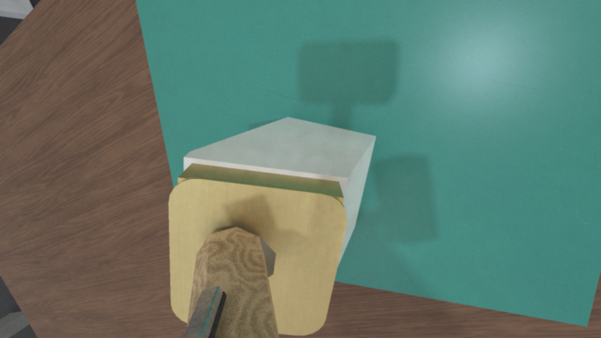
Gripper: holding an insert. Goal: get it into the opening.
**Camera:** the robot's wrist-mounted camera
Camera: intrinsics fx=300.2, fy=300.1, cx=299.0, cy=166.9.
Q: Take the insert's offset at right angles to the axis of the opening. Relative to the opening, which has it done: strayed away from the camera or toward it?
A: toward
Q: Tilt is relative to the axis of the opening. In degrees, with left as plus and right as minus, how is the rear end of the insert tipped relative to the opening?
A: -13°
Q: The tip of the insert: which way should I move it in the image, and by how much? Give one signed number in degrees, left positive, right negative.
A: -13°
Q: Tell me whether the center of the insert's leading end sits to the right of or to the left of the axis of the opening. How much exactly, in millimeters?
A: 7 mm left
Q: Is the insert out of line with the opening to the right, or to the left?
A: left
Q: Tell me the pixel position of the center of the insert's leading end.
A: (231, 255)
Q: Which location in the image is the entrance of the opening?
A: (244, 260)
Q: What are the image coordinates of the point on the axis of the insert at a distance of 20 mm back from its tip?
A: (232, 284)
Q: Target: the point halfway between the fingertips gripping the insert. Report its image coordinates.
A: (235, 330)
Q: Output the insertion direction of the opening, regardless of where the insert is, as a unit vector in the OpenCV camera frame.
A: [0.00, -0.36, 0.93]
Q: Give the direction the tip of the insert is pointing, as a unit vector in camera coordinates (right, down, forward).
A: [-0.22, -0.38, 0.90]
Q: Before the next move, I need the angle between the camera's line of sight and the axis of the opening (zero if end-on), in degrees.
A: 39
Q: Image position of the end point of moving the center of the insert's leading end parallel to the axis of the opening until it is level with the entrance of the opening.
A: (233, 250)
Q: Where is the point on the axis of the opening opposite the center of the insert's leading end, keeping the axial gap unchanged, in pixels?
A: (243, 265)
